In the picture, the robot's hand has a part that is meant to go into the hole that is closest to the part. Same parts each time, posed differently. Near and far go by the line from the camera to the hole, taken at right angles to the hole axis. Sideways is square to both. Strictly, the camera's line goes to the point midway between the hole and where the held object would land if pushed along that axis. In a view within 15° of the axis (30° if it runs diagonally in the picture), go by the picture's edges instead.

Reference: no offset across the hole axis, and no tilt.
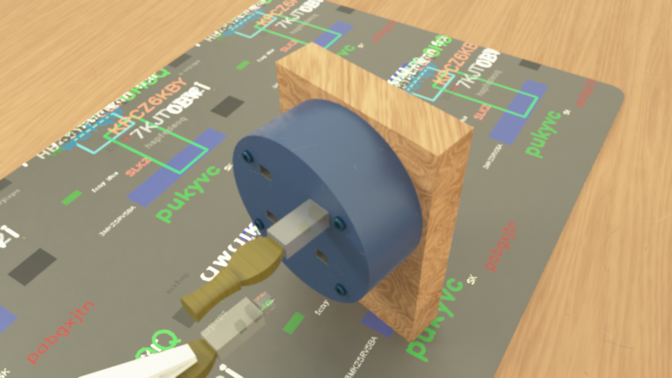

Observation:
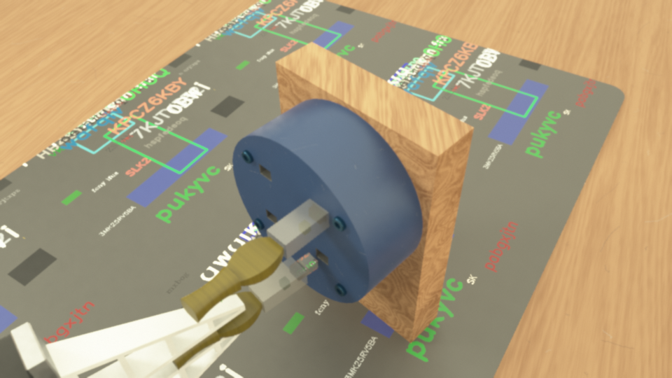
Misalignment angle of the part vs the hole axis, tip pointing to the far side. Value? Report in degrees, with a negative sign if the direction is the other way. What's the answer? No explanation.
-3
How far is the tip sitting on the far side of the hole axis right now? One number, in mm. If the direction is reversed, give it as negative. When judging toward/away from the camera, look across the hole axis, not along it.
4.6
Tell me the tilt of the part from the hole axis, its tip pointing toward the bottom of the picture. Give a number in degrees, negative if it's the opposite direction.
4
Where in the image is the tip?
(313, 260)
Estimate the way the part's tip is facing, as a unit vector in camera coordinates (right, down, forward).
[0.76, -0.48, 0.44]
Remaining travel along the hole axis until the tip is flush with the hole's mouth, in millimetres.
2.1 mm

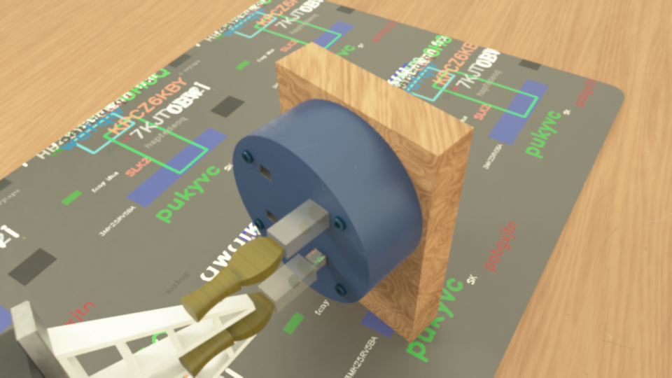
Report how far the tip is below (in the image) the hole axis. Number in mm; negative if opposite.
-0.8
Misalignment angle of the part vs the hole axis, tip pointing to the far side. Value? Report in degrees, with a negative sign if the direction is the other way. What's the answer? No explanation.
0
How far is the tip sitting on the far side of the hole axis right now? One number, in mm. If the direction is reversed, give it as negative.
-1.5
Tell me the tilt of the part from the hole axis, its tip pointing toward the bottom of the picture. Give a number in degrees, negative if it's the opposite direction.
-1
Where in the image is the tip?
(320, 255)
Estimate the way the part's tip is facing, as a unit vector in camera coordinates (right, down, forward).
[0.70, -0.53, 0.48]
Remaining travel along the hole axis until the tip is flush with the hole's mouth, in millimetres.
0.7 mm

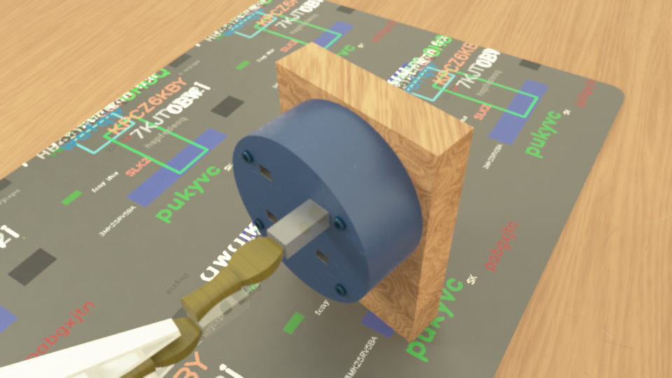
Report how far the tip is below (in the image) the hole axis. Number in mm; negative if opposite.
-8.9
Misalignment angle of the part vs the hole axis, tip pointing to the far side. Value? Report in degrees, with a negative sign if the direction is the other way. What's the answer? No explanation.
4
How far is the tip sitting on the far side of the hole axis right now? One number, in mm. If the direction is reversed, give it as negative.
6.3
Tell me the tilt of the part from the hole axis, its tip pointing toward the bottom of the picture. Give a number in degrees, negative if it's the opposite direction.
2
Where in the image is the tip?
(256, 282)
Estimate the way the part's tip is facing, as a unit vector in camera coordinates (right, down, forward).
[0.70, -0.46, 0.55]
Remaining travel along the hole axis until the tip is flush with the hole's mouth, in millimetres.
28.4 mm
